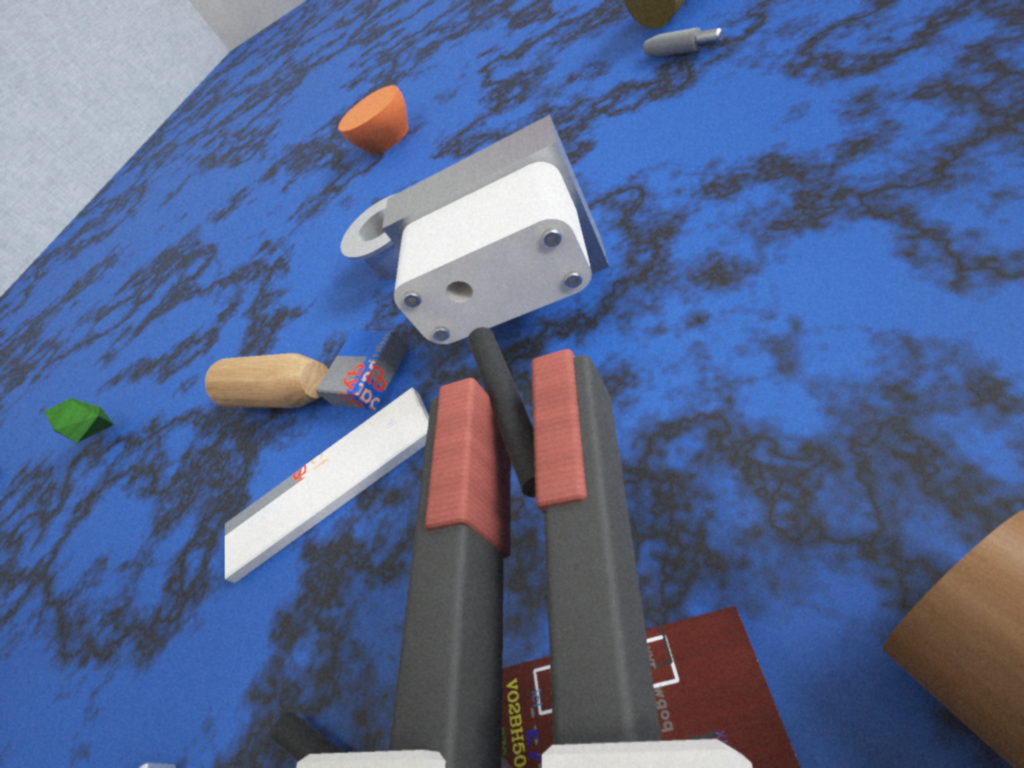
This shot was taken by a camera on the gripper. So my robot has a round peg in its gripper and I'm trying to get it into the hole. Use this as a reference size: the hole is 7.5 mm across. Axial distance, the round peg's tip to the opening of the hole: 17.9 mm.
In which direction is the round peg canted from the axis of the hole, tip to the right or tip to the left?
Left
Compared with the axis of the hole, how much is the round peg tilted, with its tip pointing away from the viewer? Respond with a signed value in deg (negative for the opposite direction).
8.5
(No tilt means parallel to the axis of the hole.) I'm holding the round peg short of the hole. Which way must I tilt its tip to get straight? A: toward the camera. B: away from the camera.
A
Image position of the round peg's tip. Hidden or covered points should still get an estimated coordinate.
(480, 338)
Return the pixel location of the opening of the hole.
(459, 291)
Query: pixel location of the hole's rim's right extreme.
(472, 292)
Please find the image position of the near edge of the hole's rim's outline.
(459, 281)
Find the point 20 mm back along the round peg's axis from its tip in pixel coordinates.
(500, 388)
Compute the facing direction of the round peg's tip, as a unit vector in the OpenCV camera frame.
[-0.27, -0.64, 0.72]
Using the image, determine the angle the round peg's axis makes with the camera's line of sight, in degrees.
38.0
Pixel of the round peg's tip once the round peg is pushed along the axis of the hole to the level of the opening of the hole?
(479, 293)
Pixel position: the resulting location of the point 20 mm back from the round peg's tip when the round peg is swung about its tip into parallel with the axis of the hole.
(482, 398)
